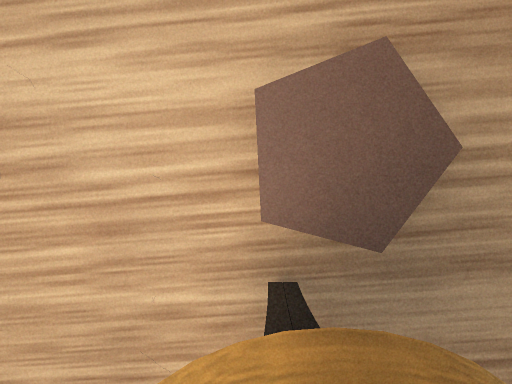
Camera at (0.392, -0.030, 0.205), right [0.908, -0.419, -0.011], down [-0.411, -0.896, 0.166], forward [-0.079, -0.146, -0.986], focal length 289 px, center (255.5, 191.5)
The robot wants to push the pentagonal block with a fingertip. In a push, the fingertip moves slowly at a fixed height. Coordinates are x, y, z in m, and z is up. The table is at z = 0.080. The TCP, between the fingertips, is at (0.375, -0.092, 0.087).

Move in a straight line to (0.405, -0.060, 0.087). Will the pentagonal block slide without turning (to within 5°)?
Yes.
